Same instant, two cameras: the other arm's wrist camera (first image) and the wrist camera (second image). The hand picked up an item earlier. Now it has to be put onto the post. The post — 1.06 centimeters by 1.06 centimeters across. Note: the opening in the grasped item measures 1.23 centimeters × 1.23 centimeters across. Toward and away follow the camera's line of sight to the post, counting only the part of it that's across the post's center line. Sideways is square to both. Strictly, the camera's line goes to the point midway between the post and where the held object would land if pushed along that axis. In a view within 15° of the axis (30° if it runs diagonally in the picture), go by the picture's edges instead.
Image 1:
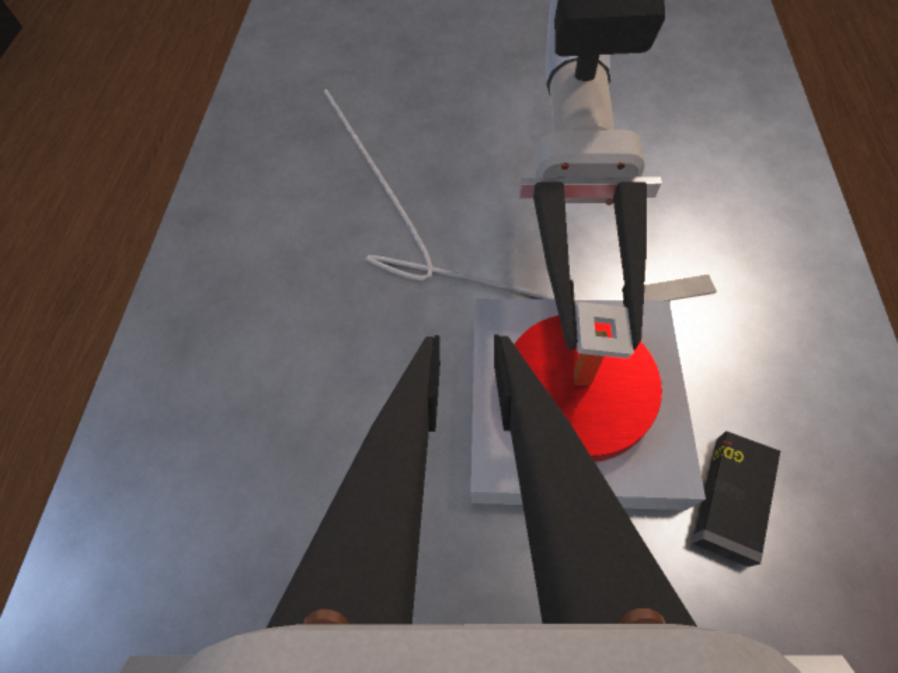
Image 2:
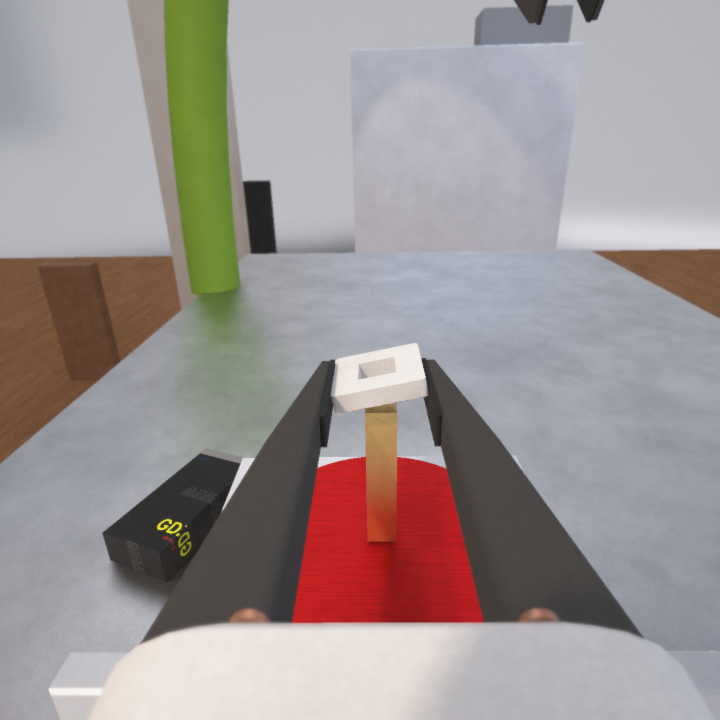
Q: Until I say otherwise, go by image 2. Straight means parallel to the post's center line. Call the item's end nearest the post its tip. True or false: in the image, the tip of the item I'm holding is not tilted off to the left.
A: True

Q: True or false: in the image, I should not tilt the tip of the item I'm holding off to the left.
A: False
